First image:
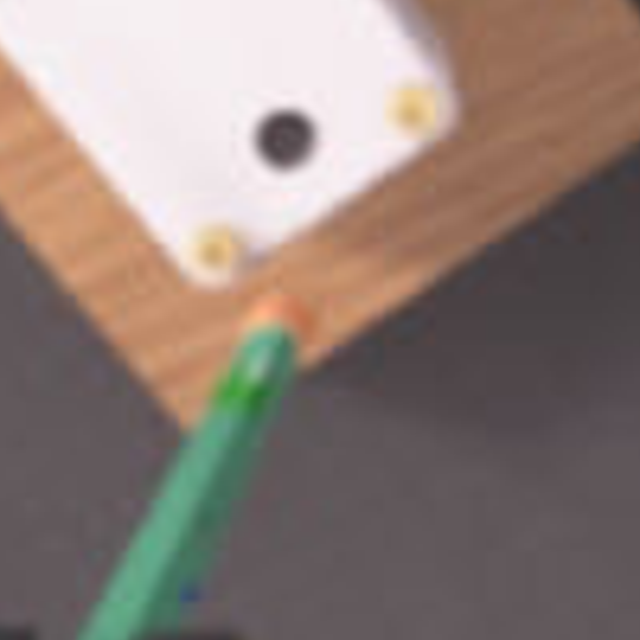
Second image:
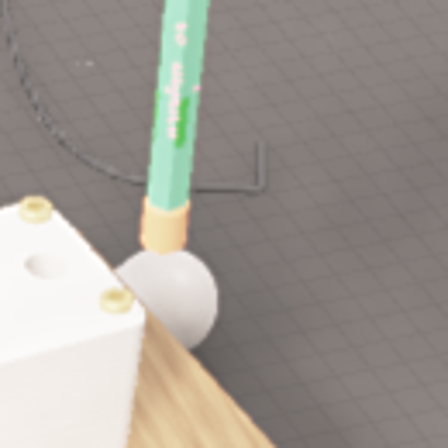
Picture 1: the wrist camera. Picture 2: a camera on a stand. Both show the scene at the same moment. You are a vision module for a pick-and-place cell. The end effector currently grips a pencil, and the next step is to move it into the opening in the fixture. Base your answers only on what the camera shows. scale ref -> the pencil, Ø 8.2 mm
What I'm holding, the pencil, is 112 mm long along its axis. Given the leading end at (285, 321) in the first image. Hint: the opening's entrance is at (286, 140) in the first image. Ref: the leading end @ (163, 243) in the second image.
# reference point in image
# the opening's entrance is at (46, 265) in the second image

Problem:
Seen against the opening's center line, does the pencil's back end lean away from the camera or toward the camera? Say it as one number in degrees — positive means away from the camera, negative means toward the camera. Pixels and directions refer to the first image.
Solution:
-1
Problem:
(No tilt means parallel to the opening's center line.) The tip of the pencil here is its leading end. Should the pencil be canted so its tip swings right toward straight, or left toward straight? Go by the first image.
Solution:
Left
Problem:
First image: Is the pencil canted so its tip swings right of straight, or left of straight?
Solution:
Right
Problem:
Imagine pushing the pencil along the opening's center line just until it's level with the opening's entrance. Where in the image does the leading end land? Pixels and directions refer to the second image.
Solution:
(157, 280)
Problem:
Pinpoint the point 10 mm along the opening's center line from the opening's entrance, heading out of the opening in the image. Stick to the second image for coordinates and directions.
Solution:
(51, 222)
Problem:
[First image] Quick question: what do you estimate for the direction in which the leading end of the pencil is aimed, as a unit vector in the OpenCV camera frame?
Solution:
[0.24, -0.39, 0.89]
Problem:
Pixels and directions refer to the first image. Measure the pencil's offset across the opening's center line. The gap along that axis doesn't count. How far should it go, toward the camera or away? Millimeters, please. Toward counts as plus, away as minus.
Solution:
+21.4 mm
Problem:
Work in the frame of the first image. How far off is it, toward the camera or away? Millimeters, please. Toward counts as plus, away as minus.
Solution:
-21.4 mm
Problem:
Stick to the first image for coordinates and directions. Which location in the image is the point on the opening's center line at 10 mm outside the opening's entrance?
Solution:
(284, 162)
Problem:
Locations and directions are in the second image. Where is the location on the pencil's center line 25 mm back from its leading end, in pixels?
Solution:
(173, 141)
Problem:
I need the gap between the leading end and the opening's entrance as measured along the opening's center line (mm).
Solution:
8.7
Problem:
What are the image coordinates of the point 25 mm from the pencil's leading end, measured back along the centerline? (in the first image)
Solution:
(251, 392)
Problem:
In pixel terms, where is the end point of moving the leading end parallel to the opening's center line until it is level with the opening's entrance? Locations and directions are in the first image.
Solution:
(287, 297)
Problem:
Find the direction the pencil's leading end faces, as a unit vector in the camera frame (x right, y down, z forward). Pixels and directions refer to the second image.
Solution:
[0.04, 0.61, 0.79]
